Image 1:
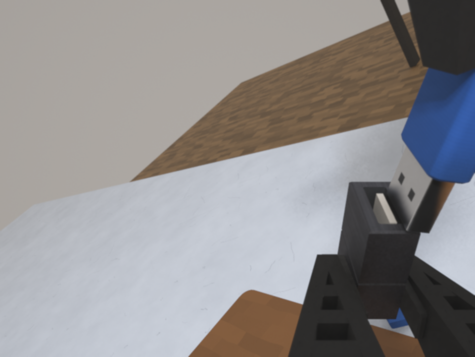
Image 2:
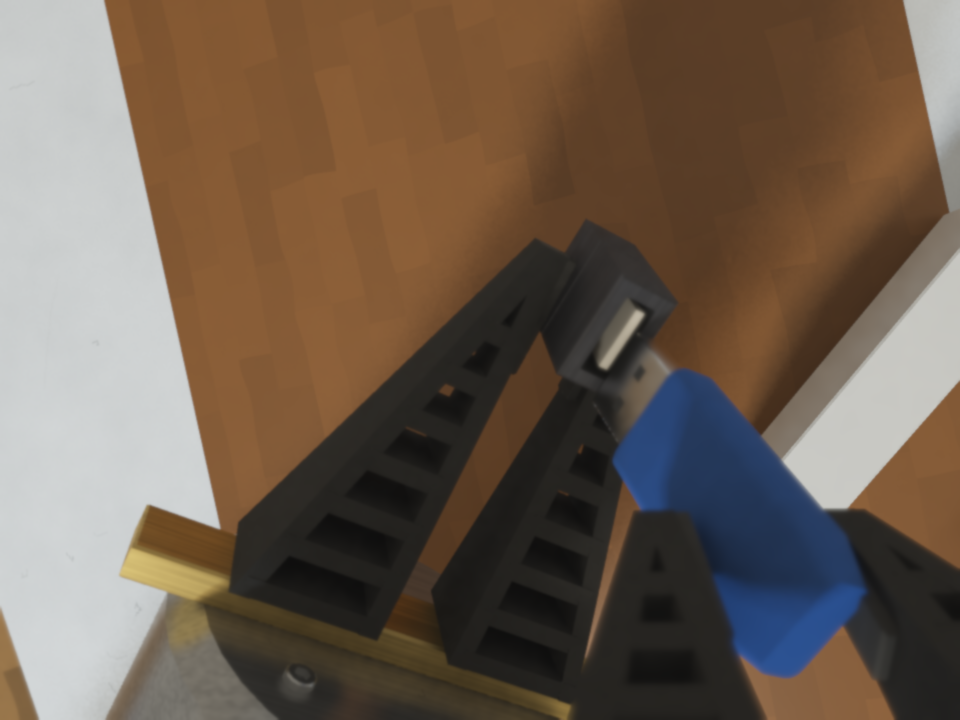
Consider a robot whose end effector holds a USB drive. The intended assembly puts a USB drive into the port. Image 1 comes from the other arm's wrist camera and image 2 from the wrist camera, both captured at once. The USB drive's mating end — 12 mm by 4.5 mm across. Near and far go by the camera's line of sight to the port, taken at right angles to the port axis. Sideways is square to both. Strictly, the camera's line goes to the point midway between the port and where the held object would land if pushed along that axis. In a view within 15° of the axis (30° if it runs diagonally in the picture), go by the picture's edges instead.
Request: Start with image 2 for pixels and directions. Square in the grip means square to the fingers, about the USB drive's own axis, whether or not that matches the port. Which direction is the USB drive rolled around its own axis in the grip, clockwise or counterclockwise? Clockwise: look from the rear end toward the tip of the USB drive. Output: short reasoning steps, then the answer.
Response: Across its tip, its midline runs from [603, 405] to [648, 336]
Square in the fingers, that would run from [622, 406] to [629, 334]
So it's rolled about 30° clockwise
=> clockwise
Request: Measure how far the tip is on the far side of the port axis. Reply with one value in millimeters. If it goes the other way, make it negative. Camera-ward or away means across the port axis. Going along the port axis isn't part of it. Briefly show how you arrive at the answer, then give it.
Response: Image 2: tip at [625, 371], port at [617, 340]
Image 1: tip at [406, 212], port at [382, 204]
Let g be the gap along the axis, d the offset away from image 2's camera, and s the offset to the right in image 2
s ≈ -1.0 mm
In image 2 it looks 4.4 mm out along the axis: 0.5 g + 0.87 d + 0.01 s = 4.4
In image 1 it looks -0.6 mm out along the axis: 0.83 g - 0.09 d + 0.55 s = -0.6
Solving: g = 0.5 mm, d = 4.8 mm
=> 4.8
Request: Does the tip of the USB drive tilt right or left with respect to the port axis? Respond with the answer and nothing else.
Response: left
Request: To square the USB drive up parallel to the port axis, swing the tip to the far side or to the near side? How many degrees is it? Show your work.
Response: Tip at [625, 371]
30 mm back along its center line: [727, 513]
If it were straight, that would be at [693, 499]
The difference has a component of 29.7 px to the far side
At about 6.96 px/mm, that's 29.7 / 6.96 = 4.3 mm
Its rear end leans asin(4.3 / 30) = 8° that way, so its tip points to the near side
=> far side, 8°
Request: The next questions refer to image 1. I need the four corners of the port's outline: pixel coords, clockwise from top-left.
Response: [362, 186], [385, 186], [404, 223], [378, 223]
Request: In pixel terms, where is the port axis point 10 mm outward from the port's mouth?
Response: [392, 160]
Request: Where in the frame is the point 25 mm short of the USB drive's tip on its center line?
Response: [464, 88]
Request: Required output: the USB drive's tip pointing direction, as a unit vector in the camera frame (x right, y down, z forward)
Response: [-0.17, 0.83, 0.54]
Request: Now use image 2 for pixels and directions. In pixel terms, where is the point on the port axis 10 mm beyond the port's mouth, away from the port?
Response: [636, 374]
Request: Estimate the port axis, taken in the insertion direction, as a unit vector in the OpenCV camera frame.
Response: [-0.11, -0.46, 0.88]
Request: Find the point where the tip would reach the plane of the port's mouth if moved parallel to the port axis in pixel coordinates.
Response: [624, 369]
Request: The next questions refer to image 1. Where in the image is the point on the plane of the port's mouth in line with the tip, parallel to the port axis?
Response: [405, 214]
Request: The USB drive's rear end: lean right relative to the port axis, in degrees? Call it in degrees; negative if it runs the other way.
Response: 9
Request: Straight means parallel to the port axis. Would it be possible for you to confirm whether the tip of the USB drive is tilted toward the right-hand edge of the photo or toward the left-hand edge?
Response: It is tilted toward the left-hand edge.
